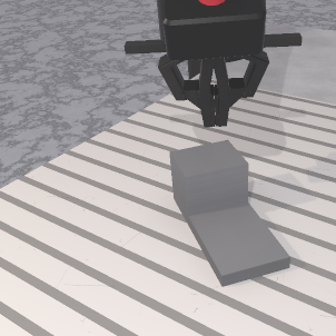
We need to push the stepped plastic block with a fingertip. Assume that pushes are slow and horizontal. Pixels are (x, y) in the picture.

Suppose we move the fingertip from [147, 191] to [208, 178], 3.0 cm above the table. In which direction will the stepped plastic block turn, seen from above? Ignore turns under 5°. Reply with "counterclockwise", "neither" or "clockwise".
clockwise
